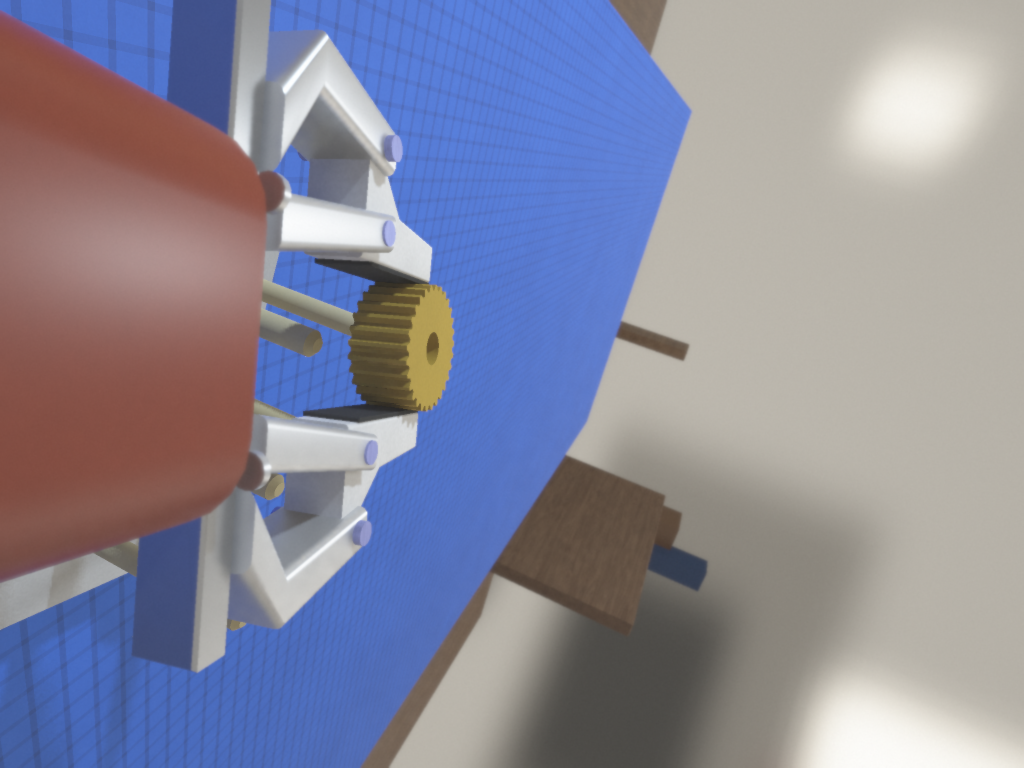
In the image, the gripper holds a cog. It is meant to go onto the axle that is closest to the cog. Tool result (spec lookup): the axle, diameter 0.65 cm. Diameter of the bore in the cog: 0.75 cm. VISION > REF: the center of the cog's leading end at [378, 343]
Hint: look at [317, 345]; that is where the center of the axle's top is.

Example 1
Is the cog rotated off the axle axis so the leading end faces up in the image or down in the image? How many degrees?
15° down
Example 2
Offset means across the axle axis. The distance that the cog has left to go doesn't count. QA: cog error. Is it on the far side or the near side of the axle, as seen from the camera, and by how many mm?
Far side, 2.9 mm
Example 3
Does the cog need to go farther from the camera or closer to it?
Closer to the camera, by 2.9 mm.
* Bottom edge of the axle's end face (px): [314, 353]
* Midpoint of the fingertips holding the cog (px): [399, 345]
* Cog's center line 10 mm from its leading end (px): [419, 347]
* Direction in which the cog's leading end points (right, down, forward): [-0.97, -0.10, 0.23]
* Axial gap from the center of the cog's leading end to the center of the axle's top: 12.4 mm
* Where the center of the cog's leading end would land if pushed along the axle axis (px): [333, 325]
